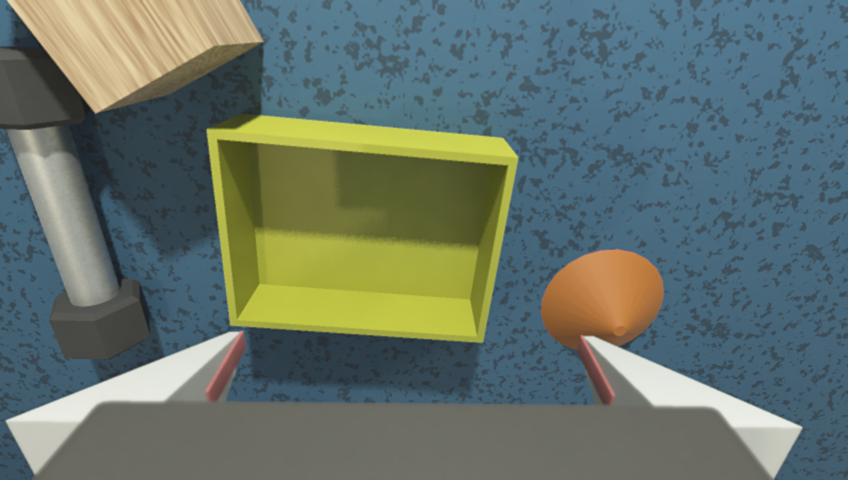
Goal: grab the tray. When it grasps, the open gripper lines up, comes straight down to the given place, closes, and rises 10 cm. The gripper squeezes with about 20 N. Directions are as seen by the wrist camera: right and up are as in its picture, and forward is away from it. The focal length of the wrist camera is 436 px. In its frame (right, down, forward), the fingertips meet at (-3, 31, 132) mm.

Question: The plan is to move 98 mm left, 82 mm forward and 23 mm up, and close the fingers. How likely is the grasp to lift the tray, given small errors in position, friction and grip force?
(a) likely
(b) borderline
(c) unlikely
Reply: c

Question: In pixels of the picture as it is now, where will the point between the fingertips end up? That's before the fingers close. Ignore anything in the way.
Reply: (217, 255)

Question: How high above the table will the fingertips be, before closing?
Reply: 49 mm
